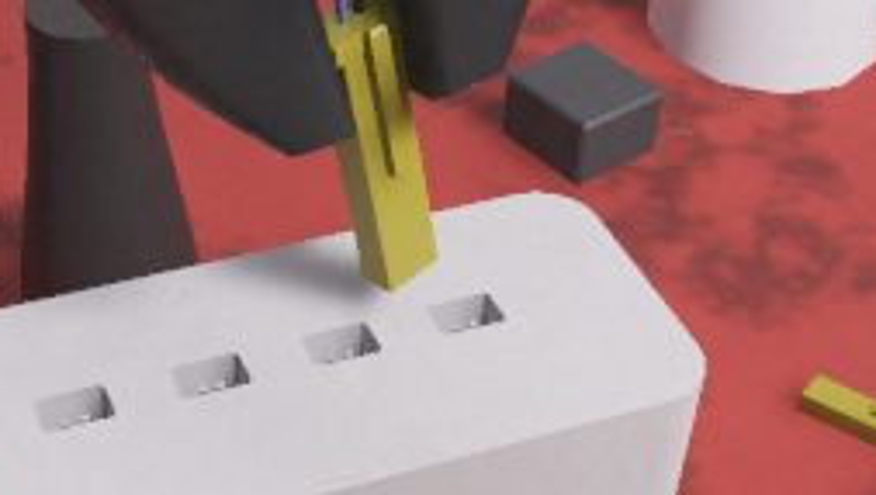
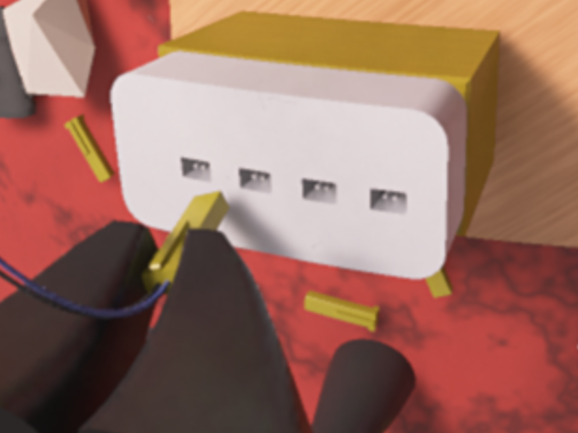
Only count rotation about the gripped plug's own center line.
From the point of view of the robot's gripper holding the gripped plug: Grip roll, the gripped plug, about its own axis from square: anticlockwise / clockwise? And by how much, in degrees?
17.4 degrees anticlockwise
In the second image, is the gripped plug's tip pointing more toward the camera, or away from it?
Away
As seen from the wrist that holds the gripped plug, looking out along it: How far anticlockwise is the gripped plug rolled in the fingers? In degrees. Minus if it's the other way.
17.4
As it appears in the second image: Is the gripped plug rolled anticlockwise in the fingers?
Yes
